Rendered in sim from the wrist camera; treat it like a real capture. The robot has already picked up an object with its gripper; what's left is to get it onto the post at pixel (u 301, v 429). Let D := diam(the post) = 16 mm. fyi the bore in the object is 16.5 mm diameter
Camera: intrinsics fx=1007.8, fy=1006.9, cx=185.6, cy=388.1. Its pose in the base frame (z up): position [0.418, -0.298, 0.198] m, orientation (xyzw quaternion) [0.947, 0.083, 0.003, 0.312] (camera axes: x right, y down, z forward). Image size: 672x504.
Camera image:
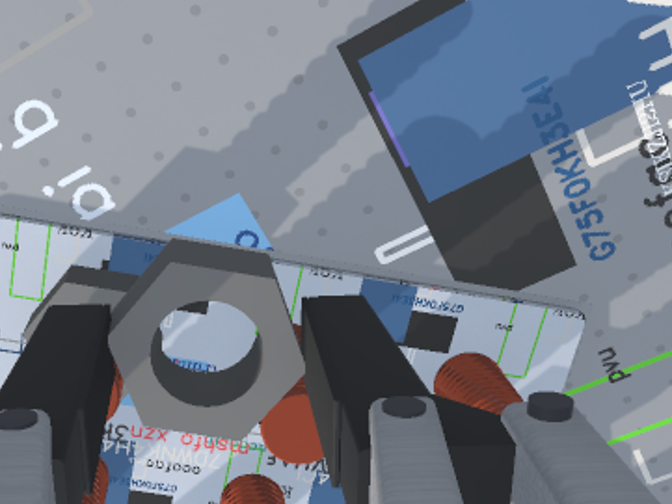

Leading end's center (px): [206, 323]
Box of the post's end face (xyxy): [263, 394, 339, 463]
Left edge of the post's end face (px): [263, 435]
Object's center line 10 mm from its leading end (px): [206, 346]
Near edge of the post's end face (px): [296, 395]
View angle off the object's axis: 19 degrees
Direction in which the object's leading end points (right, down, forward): [0.01, -0.39, 0.92]
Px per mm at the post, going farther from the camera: 4.7
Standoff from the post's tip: 23.9 mm
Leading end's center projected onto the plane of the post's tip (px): [204, 279]
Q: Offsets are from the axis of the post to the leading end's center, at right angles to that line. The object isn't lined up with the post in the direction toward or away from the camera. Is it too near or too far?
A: Too near
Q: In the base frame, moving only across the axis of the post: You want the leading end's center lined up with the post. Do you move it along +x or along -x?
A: +x
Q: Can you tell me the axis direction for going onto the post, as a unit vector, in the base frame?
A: [0.00, -0.23, -0.97]
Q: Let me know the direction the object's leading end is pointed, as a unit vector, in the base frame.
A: [0.00, -0.23, -0.97]
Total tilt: 0 degrees
